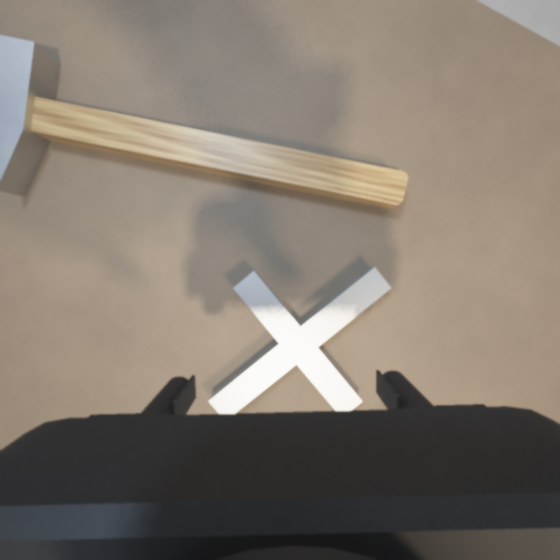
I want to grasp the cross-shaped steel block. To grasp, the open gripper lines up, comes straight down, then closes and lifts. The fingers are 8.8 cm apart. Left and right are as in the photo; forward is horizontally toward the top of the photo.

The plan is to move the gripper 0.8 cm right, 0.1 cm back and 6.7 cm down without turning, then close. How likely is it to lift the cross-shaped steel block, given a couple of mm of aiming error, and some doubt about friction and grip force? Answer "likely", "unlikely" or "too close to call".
likely

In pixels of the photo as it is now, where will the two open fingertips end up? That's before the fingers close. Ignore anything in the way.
[232, 348] and [358, 345]

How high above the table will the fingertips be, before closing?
0.6 cm

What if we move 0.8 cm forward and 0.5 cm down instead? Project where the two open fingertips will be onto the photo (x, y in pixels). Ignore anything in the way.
[198, 366] and [373, 361]

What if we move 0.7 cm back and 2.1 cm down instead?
[206, 383] and [364, 379]
